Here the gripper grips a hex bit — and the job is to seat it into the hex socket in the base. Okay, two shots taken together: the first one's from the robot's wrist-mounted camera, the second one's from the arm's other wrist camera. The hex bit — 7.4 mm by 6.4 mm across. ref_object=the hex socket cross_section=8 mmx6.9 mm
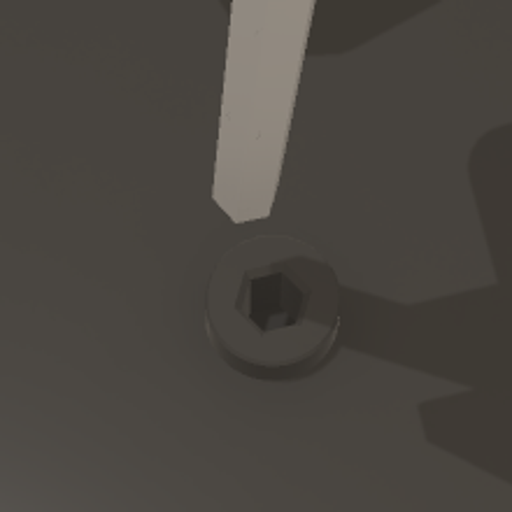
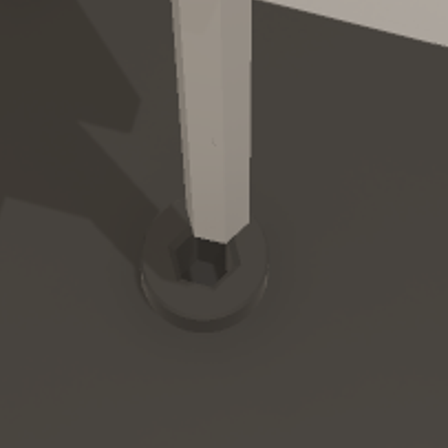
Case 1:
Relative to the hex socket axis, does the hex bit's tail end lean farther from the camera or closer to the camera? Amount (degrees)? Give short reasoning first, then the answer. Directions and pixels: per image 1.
Leading end at [244, 193]
20 mm back along its center line: [262, 76]
If it were straight, that would be at [245, 59]
The difference has a component of 16.4 px closer to the camera
At about 10.35 px/mm, that's 16.4 / 10.35 = 1.6 mm
Its tail end leans asin(1.6 / 20) = 5° that way, so its leading end points farther from the camera
Answer: Closer, 5 degrees
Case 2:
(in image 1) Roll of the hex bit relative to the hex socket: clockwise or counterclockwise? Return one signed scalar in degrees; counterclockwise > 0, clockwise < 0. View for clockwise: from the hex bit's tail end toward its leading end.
0
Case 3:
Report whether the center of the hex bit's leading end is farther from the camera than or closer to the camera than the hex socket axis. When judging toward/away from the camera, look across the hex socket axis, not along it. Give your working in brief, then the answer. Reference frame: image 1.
Image 1: leading end at [244, 193], hex socket at [272, 298]
Image 2: leading end at [217, 217], hex socket at [204, 255]
Let g be the gap along the axis, d the offset away from image 1's camera, and s the offset to the right in image 1
s ≈ -3.5 mm
In image 1 it looks 10.3 mm out along the axis: 0.48 g + 0.88 d + 0.02 s = 10.3
In image 2 it looks 3.9 mm out along the axis: 0.45 g - 0.75 d + 0.48 s = 3.9
Solving: g = 16.8 mm, d = 2.6 mm
Answer: Farther
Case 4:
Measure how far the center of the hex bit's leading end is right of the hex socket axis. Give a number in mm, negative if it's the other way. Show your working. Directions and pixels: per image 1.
Leading end at [244, 193], hex socket at [272, 298]
Gap along the axis ≈ 16.6 mm
Pushed straight in, it lands at [244, 276]
Its miss has a component of 29.1 px left
Scale that way ≈ 8.2 px/mm
Offset = 29.1 / 8.2 = 3.5 mm
Answer: -3.5
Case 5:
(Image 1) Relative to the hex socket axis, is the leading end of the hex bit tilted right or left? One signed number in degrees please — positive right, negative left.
-5
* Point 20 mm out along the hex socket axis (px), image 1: [278, 198]
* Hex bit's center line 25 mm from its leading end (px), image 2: [212, 45]
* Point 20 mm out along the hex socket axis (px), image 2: [203, 165]
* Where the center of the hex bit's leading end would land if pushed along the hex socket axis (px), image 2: [216, 286]
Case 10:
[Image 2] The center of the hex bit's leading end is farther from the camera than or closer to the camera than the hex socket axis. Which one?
Closer
